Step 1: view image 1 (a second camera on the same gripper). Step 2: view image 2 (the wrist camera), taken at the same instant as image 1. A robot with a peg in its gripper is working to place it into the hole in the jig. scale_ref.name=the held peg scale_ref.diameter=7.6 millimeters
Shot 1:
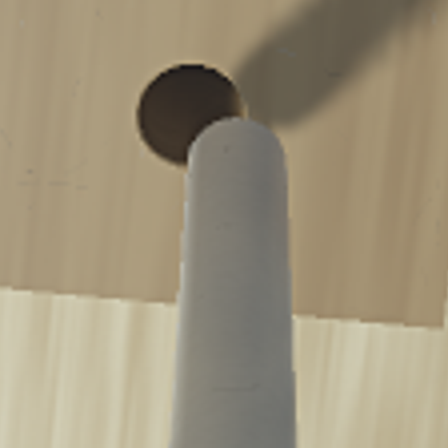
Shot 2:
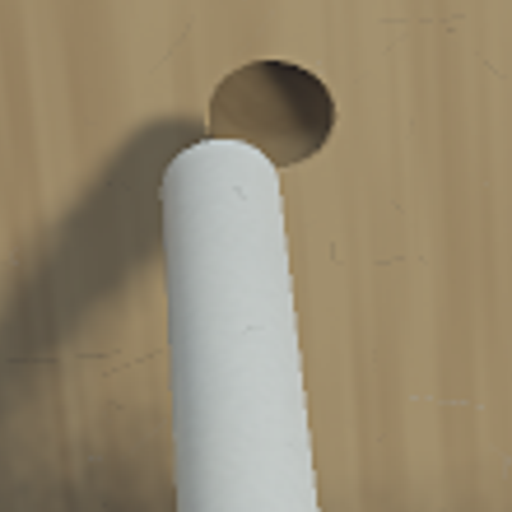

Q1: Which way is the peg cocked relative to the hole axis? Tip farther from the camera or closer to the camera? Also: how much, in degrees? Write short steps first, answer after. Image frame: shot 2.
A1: Tip at (220, 190)
20 mm back along its center line: (236, 384)
If it were straight, that would be at (217, 381)
The difference has a component of 3.0 px farther from the camera
At about 14.28 px/mm, that's 3.0 / 14.28 = 0.2 mm
Its back end leans asin(0.2 / 20) = 1° that way, so its tip points closer to the camera
Answer: 1° closer
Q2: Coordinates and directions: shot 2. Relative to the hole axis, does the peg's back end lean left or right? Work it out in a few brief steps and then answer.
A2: Tip at (220, 190)
20 mm back along its center line: (236, 384)
If it were straight, that would be at (217, 381)
The difference has a component of 19.1 px right
At about 17.31 px/mm, that's 19.1 / 17.31 = 1.1 mm
Its back end leans asin(1.1 / 20) = 3° that way, so its tip points left
Answer: right
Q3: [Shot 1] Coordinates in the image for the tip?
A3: (237, 165)
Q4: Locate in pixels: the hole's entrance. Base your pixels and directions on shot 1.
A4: (191, 115)
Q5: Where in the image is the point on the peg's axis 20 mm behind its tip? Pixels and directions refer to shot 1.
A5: (235, 280)
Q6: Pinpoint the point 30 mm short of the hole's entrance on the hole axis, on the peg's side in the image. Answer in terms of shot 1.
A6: (203, 287)
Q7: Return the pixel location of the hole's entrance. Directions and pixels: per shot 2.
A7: (270, 117)
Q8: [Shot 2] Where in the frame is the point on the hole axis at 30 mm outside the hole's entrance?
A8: (275, 394)
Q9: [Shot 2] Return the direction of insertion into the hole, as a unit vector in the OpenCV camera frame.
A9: [0.00, -0.39, 0.92]
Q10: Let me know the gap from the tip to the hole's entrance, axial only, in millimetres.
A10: 8.7
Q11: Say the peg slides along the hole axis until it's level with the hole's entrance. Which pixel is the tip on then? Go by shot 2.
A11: (221, 118)
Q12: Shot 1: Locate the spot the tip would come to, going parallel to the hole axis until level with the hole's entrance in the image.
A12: (232, 121)
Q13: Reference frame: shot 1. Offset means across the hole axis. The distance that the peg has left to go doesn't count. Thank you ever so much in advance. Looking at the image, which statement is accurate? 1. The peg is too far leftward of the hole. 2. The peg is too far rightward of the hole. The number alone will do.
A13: 2
